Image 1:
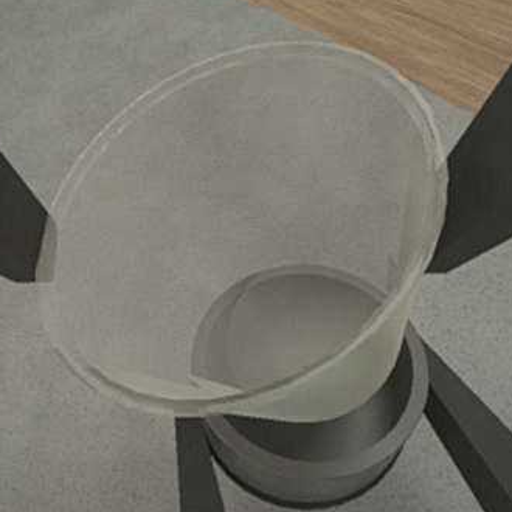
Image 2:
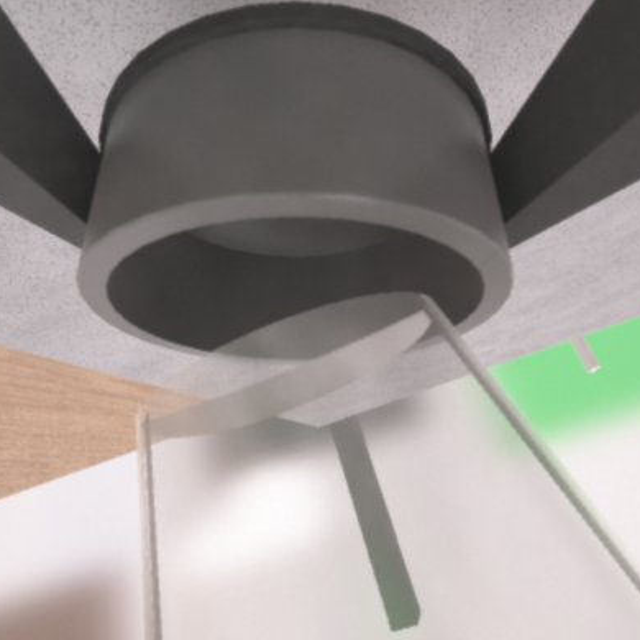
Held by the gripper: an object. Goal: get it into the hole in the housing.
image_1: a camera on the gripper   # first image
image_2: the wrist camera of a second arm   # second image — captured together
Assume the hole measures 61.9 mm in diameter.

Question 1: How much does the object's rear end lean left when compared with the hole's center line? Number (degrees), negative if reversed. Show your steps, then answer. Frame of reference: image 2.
Leading end at (293, 372)
30 mm back along its center line: (368, 568)
If it were straight, that would be at (293, 584)
The difference has a component of 75.5 px right
At about 7.07 px/mm, that's 75.5 / 7.07 = 10.7 mm
Its rear end leans asin(10.7 / 30) = 21° that way, so its leading end points left
Final answer: -21
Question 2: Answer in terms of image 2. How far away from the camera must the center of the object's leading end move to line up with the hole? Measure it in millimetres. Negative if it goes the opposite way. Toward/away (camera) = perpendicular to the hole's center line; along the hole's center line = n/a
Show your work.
Image 2: leading end at (293, 372), hole at (295, 310)
Image 1: leading end at (307, 330), hole at (307, 356)
Let g be the gap along the axis, d the offset away from image 2's camera, and s the offset to the right in image 2
s ≈ -0.3 mm
In image 2 it looks 10.3 mm out along the axis: 0.93 g + 0.36 d = 10.3
In image 1 it looks 7.2 mm out along the axis: 0.46 g + 0.76 d - 0.45 s = 7.2
Solving: g = 9.8 mm, d = 3.4 mm
Final answer: -3.4
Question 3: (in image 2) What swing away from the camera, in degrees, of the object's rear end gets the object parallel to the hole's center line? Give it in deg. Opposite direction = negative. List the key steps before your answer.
If it were straight, the object would be seen about 76° from end-on
It's seen about 76° from end-on
Its rear end leans 76 - 76 = 0°
Final answer: 0
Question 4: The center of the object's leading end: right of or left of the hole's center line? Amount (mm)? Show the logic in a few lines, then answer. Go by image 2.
Leading end at (293, 372), hole at (295, 310)
Gap along the axis ≈ 9.7 mm
Pushed straight in, it lands at (293, 317)
Its miss has a component of 1.6 px left
Scale that way ≈ 5.72 px/mm
Offset = 1.6 / 5.72 = 0.3 mm
Final answer: left, 0.3 mm
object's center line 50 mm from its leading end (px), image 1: (244, 240)
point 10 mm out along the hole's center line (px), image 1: (310, 339)
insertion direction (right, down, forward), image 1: [0.02, 0.59, 0.81]
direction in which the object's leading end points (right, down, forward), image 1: [0.35, 0.45, 0.82]
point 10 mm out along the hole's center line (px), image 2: (295, 368)
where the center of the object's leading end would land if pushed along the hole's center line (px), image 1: (304, 346)
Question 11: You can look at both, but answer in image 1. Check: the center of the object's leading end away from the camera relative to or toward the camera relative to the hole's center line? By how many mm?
away, 3.1 mm
